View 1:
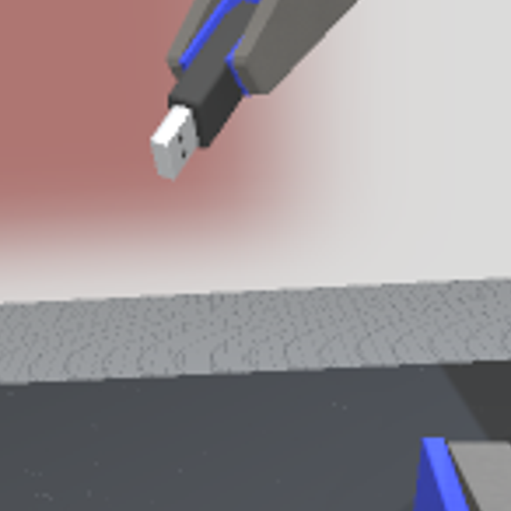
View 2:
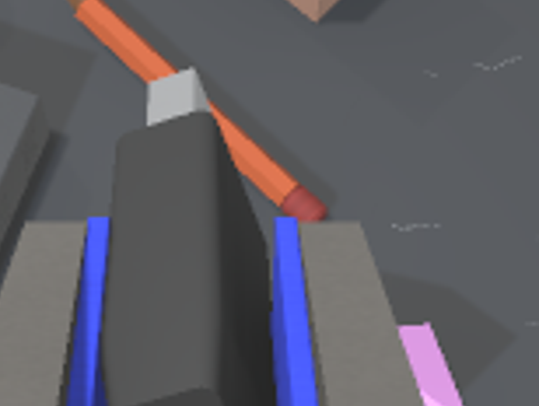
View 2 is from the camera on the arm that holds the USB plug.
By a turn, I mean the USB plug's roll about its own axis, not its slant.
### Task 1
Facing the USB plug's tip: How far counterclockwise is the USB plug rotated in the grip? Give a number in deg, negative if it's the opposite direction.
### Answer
-20
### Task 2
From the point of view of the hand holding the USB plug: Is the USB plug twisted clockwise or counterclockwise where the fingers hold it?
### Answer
counterclockwise
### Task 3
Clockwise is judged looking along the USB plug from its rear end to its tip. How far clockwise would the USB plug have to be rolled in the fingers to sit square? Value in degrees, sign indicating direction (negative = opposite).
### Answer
20
